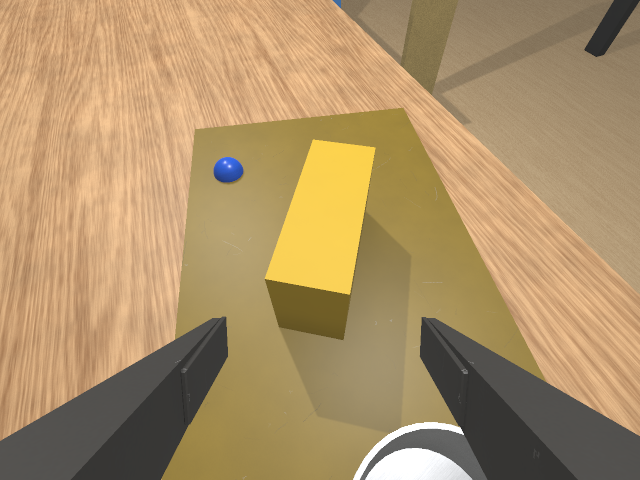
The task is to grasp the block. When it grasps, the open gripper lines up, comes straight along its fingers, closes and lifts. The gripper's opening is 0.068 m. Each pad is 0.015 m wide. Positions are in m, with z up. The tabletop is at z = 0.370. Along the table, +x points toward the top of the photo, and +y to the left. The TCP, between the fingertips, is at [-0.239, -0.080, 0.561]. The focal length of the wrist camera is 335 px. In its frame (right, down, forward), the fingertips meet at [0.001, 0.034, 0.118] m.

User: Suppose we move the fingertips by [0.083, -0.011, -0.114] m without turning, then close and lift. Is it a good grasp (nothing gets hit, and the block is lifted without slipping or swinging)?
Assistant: No
